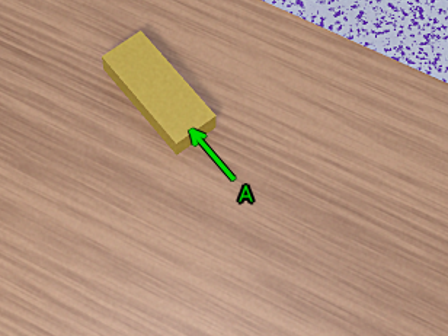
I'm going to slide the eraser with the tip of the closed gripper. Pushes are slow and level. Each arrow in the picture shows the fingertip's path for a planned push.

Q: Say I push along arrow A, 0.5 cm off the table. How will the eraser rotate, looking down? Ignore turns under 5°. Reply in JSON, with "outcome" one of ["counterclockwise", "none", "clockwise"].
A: {"outcome": "none"}
